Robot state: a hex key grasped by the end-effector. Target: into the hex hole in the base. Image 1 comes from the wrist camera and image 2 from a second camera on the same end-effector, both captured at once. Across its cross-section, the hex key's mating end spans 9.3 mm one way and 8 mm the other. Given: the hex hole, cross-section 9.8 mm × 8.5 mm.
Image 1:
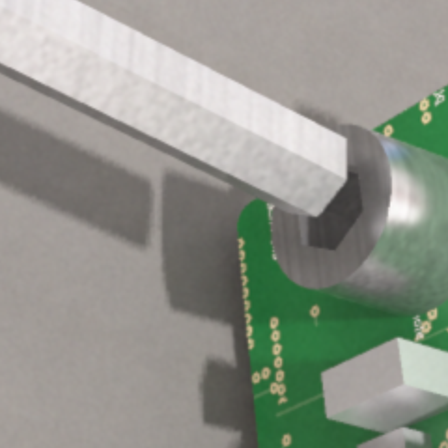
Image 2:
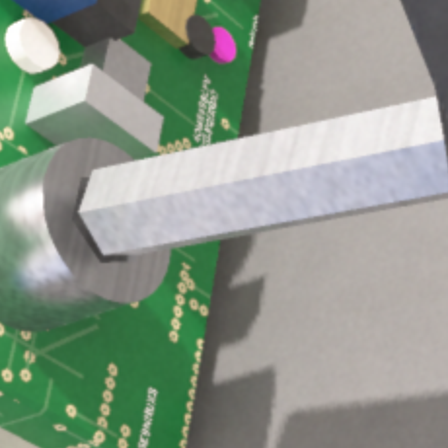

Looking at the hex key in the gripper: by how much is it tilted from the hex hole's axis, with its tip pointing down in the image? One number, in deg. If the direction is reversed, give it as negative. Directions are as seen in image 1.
6
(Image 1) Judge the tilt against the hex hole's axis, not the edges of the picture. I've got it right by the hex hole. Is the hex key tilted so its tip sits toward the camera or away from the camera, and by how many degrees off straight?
Tip toward the camera, 5°
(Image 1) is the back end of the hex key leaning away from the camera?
yes
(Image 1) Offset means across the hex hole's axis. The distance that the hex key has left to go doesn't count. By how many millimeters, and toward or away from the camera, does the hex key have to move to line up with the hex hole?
0.8 mm away from the camera.
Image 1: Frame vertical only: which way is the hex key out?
Toward the top
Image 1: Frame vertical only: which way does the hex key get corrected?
Toward the bottom
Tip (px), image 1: [321, 178]
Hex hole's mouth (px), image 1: [329, 205]
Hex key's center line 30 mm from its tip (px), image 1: [69, 52]
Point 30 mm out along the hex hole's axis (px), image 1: [81, 122]
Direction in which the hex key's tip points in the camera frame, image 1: [0.84, 0.38, 0.38]
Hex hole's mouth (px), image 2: [109, 220]
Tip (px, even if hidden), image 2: [112, 213]
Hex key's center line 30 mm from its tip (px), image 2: [356, 165]
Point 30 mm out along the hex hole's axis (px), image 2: [354, 133]
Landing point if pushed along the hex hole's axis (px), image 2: [91, 221]
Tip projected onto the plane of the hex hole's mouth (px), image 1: [342, 185]
